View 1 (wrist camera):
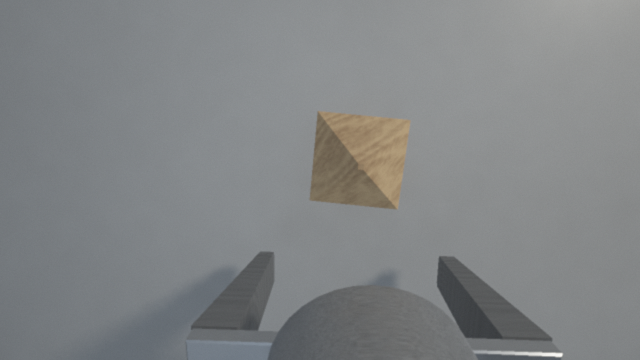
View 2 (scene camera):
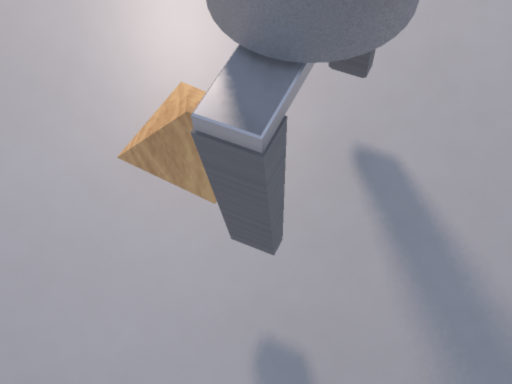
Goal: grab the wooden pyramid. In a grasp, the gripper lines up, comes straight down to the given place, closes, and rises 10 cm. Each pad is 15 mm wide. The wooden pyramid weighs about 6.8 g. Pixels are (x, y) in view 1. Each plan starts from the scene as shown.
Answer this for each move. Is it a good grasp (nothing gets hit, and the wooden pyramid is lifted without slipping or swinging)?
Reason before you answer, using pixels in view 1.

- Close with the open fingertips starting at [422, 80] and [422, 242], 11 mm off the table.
Way in: clear.
Between the pads: nothing. They close 8 mm short of it.
Answer: No

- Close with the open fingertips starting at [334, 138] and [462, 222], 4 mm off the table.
Way in: a finger hits the wooden pyramid at [336, 135].
Answer: No
